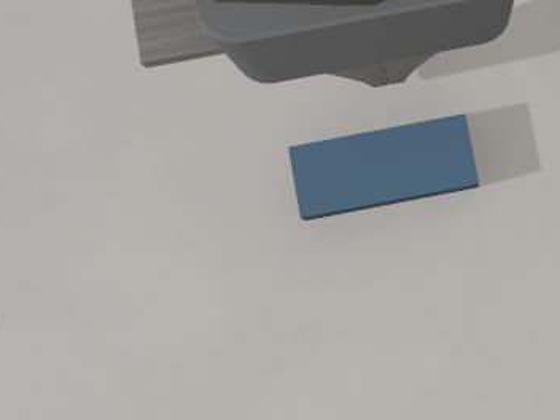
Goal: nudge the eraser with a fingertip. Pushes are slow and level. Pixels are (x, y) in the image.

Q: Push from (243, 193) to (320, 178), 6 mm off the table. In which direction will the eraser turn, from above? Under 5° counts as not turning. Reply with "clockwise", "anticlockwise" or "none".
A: none
